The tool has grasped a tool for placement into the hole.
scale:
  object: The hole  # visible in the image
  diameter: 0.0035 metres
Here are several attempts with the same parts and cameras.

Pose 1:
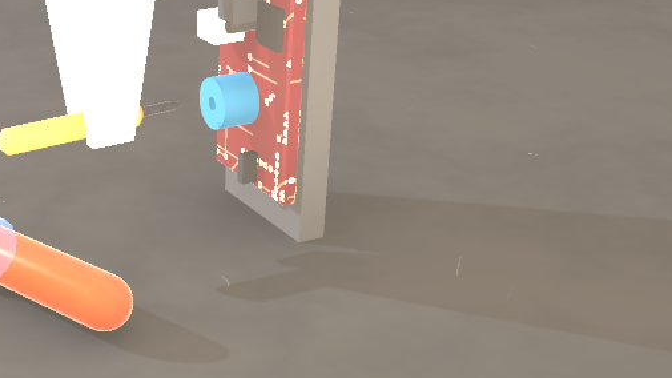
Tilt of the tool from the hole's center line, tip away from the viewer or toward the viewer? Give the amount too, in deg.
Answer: 1° away
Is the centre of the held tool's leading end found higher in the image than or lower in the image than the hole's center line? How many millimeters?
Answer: 1.5 mm higher
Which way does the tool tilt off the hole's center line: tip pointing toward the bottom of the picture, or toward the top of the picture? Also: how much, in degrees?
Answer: 2° up
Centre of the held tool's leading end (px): [184, 102]
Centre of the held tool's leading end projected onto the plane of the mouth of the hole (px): [207, 98]

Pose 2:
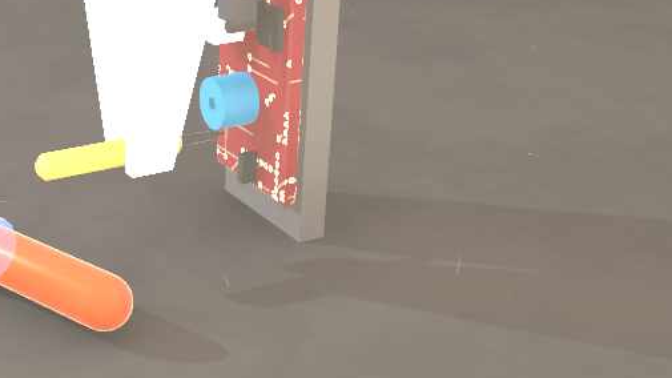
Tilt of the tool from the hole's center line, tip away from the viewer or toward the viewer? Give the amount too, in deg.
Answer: 1° away
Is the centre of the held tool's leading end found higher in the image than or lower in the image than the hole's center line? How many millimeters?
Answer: 7.6 mm lower
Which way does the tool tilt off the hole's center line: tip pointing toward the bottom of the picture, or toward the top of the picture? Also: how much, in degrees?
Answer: 0°
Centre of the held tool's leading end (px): [224, 132]
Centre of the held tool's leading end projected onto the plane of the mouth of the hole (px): [226, 132]

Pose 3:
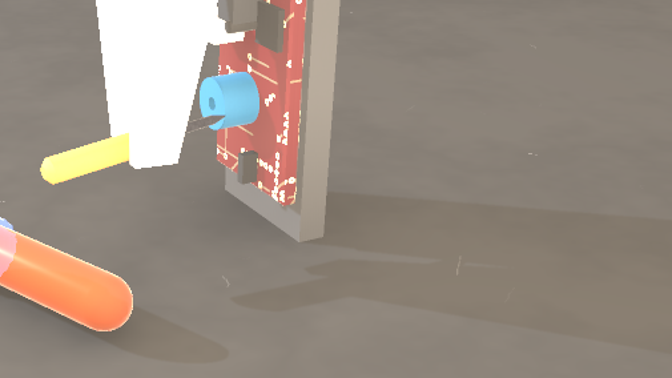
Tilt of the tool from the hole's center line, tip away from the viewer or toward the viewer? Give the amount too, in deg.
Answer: 1° away
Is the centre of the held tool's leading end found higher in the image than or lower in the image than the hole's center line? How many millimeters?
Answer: 3.5 mm lower
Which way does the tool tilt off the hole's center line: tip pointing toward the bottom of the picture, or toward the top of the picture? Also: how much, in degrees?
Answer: 6° up
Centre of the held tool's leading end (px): [225, 115]
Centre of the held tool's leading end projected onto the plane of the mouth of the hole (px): [225, 115]

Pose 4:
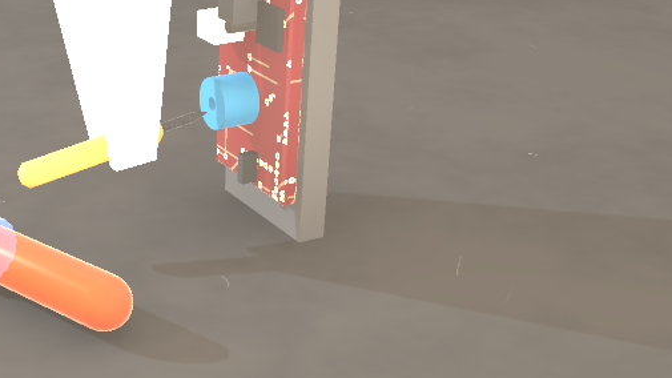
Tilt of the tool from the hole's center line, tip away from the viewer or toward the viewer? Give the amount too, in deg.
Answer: 10° toward
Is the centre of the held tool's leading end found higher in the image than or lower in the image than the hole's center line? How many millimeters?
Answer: 1.8 mm lower
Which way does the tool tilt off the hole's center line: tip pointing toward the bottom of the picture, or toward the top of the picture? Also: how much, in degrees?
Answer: 9° up
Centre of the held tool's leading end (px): [206, 112]
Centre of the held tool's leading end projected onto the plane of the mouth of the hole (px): [213, 110]

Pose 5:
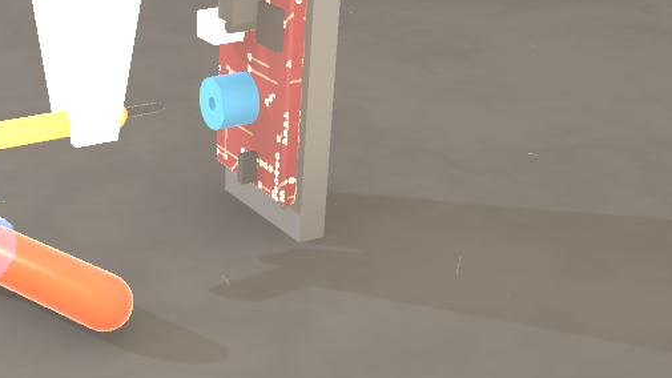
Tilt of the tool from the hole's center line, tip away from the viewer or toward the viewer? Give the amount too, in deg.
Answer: 3° away
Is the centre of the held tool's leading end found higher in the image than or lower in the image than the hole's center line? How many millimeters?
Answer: 1.6 mm higher
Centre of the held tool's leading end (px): [168, 105]
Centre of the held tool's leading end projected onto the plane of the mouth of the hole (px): [201, 99]

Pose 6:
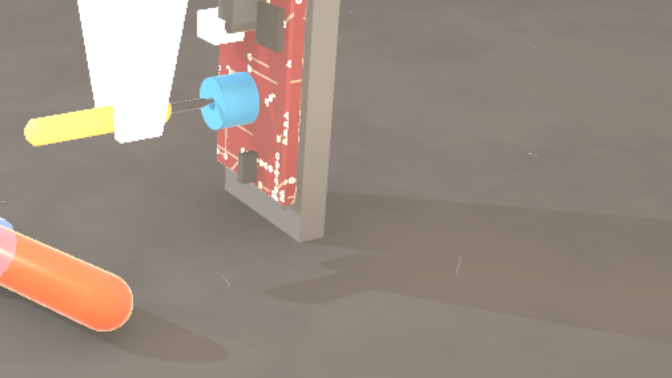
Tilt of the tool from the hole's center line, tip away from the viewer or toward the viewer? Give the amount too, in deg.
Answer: 0°
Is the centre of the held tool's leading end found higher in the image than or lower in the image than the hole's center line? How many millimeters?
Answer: 0.7 mm higher
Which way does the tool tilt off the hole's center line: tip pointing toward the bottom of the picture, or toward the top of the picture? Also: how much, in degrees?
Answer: 0°
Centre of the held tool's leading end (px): [214, 100]
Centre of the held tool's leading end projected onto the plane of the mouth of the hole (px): [215, 100]

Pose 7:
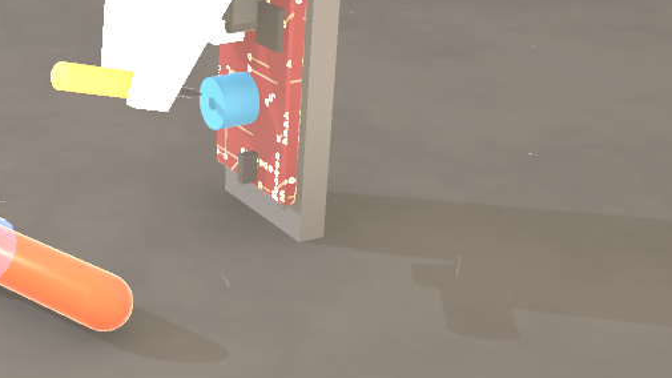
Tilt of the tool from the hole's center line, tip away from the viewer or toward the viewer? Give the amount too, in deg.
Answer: 23° away
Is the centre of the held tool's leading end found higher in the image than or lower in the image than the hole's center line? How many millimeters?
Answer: 2.7 mm higher
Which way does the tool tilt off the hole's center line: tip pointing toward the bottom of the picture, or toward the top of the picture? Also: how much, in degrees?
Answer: 11° down
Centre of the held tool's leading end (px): [201, 94]
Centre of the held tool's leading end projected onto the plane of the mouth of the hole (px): [207, 93]

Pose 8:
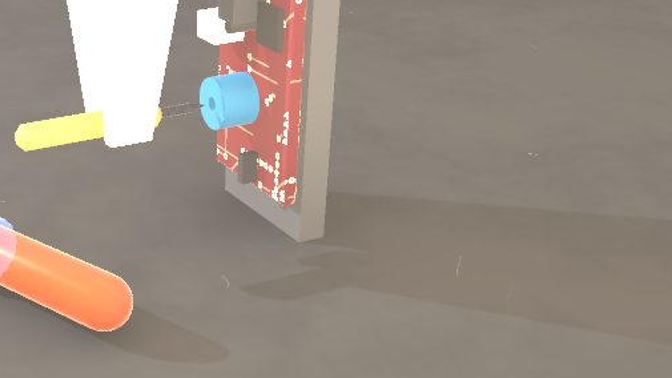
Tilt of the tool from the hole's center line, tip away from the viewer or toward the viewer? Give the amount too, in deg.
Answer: 0°
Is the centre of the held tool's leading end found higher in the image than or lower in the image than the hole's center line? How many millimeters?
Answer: 0.0 mm
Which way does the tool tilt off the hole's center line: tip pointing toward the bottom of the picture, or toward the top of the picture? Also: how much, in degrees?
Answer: 0°
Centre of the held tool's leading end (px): [203, 105]
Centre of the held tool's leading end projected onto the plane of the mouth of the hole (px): [211, 103]
